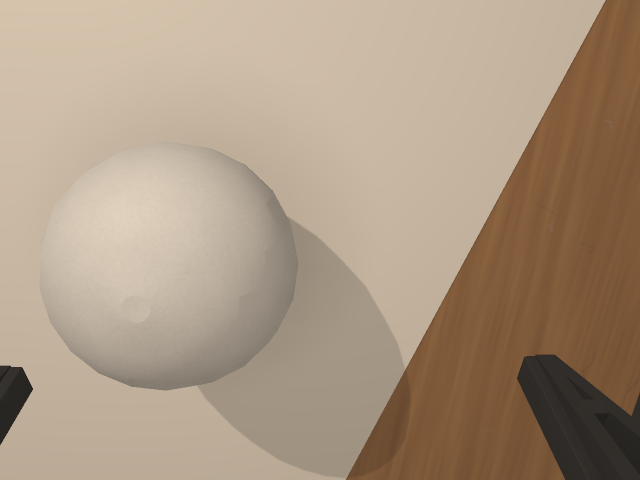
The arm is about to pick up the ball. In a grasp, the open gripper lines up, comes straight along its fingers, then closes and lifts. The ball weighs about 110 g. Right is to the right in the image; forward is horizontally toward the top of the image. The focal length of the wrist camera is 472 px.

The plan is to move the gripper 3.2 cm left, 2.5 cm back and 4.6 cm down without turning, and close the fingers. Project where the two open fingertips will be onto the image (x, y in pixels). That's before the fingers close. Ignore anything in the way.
[19, 376] and [344, 369]

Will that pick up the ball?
No.

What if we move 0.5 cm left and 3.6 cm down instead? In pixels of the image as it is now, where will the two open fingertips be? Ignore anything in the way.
[85, 309] and [444, 302]

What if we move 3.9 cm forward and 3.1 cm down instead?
[77, 166] and [480, 162]

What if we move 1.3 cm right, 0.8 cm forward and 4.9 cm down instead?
[164, 267] and [494, 262]

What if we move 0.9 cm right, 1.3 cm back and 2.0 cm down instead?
[120, 382] and [516, 373]

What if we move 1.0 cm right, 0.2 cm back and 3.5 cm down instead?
[140, 319] and [499, 312]

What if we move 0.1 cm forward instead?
[28, 373] and [519, 363]

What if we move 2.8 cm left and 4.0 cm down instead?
[10, 305] and [362, 299]
